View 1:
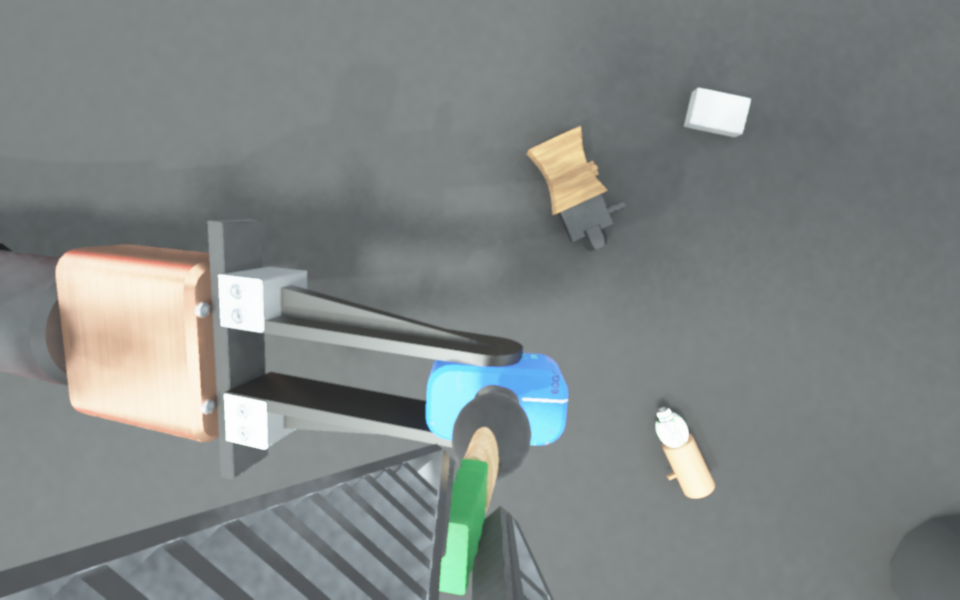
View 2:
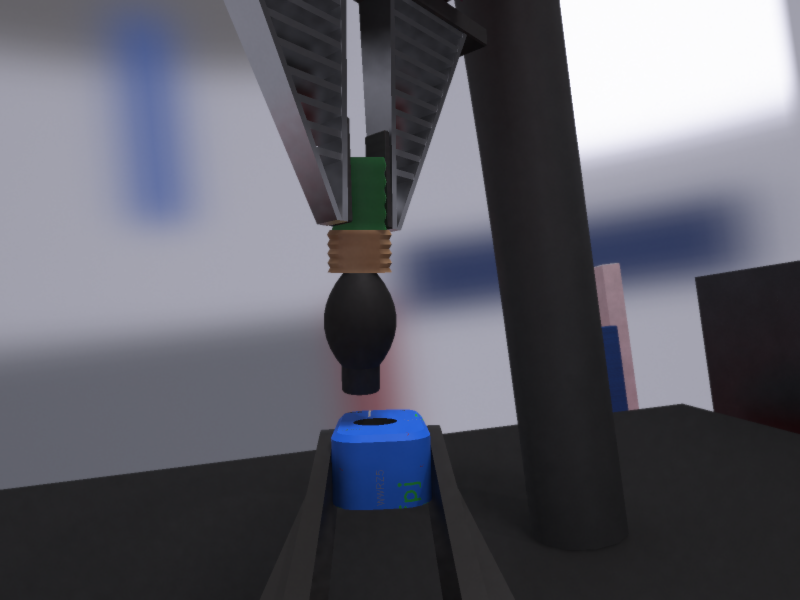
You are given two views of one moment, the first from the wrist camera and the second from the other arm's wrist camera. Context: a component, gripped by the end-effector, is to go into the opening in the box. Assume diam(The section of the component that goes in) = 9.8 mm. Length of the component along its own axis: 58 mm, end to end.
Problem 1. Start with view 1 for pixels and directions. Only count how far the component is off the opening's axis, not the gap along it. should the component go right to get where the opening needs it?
no
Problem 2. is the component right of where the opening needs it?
yes
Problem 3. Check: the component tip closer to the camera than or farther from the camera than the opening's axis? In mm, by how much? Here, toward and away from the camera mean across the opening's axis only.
closer, 3.2 mm
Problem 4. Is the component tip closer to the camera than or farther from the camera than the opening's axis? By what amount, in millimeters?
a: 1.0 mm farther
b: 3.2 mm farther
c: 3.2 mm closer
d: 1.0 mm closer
c
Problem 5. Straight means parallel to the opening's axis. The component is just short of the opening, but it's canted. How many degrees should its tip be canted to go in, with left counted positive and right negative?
+9.8°
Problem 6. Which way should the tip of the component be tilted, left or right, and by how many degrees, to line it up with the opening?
Left, 9.8 degrees
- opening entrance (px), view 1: (492, 402)
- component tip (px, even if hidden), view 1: (502, 403)
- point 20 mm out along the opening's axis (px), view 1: (494, 435)
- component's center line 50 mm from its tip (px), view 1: (462, 523)
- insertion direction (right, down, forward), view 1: [0.01, -0.20, 0.98]
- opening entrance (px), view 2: (375, 421)
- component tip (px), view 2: (360, 390)
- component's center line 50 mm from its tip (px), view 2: (359, 193)
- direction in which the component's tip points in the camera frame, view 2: [0.00, 0.99, 0.12]
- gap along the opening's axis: 7.8 mm
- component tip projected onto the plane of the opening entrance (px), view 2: (361, 420)
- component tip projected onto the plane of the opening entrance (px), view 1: (501, 391)
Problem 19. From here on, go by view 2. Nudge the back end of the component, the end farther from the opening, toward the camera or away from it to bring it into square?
Away from it
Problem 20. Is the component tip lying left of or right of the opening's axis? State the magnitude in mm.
left, 3.4 mm
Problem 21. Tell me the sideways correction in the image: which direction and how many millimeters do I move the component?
Right, 3.4 mm
